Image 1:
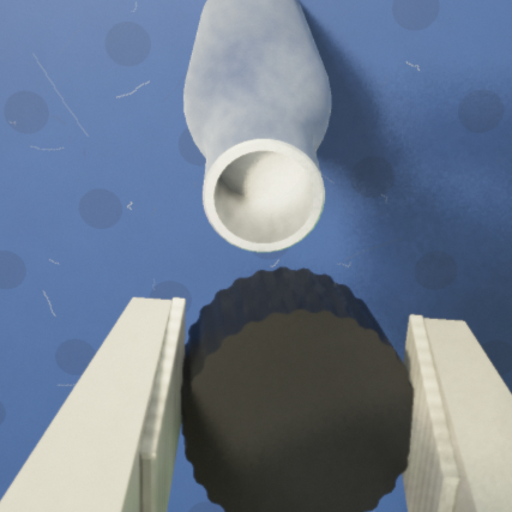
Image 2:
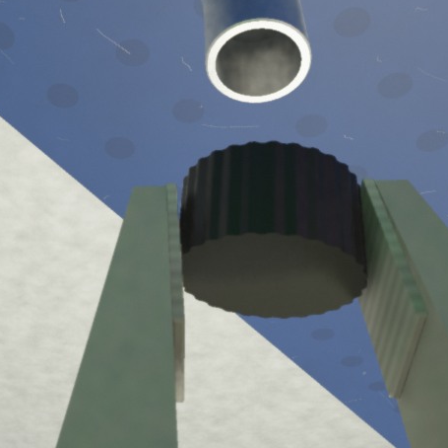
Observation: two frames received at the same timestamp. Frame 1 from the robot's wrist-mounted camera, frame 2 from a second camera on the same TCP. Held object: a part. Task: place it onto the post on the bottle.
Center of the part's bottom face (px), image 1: [283, 367]
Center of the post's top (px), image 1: [263, 197]
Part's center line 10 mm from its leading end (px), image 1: [296, 408]
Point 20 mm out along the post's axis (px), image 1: [267, 255]
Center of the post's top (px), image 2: [258, 63]
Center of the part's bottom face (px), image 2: [269, 193]
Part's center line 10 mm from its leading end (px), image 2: [268, 256]
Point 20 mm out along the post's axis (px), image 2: [267, 136]
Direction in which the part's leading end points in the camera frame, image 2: [0.12, -0.79, 0.60]
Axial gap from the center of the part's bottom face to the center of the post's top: 37.7 mm
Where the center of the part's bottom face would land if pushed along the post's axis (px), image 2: [251, 38]
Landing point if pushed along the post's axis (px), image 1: [272, 230]
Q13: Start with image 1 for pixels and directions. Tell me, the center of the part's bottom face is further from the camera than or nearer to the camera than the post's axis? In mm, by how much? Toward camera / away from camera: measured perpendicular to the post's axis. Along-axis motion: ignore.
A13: Further, 5.9 mm
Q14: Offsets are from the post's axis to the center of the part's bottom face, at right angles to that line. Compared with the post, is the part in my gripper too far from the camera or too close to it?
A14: It's too far from the camera.
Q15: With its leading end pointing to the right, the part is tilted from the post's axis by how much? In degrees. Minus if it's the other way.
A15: -6
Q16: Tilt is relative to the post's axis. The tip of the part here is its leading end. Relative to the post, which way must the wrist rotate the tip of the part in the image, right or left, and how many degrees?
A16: Right, 6 degrees
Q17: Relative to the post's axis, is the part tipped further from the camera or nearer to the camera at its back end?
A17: Nearer
